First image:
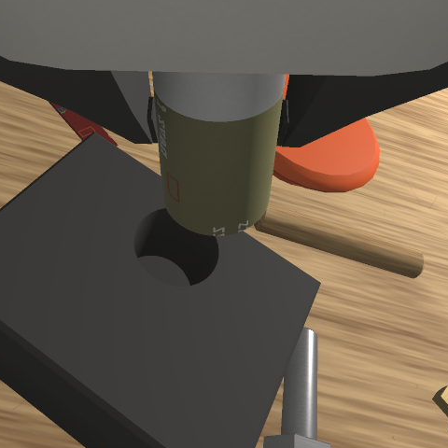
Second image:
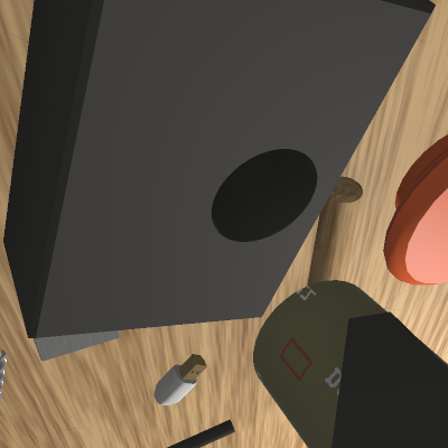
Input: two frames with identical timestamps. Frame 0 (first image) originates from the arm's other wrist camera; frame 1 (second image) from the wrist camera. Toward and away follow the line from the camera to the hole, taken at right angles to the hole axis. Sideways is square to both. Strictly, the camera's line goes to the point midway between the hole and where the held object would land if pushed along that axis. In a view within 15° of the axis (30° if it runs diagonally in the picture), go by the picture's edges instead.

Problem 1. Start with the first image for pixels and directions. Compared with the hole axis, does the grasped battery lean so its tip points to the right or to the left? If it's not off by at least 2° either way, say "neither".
right

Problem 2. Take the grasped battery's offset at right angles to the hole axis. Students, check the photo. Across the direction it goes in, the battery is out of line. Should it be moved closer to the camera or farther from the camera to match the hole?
Farther

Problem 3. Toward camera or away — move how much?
9.4 mm away from the camera.

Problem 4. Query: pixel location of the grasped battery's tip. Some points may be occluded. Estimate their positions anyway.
(216, 192)

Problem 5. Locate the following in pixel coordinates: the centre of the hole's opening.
(177, 244)

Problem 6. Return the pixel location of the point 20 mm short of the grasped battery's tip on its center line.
(217, 146)

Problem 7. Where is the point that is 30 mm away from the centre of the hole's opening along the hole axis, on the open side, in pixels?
(199, 200)

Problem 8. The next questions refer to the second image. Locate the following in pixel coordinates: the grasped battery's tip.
(313, 338)

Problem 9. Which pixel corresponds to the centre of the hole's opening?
(265, 198)

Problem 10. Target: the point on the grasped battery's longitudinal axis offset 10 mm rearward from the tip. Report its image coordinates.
(335, 362)

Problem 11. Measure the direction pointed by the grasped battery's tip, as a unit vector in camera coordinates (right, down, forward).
[-0.38, -0.49, 0.79]

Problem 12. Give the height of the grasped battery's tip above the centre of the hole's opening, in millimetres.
48.8

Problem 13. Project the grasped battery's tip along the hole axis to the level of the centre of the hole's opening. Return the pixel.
(234, 210)

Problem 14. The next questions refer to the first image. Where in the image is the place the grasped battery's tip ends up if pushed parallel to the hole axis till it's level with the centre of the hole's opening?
(175, 268)

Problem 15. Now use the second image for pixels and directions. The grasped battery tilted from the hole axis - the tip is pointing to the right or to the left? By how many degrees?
8° left

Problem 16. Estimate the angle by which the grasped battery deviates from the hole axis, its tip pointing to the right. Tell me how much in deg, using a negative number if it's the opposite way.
-8
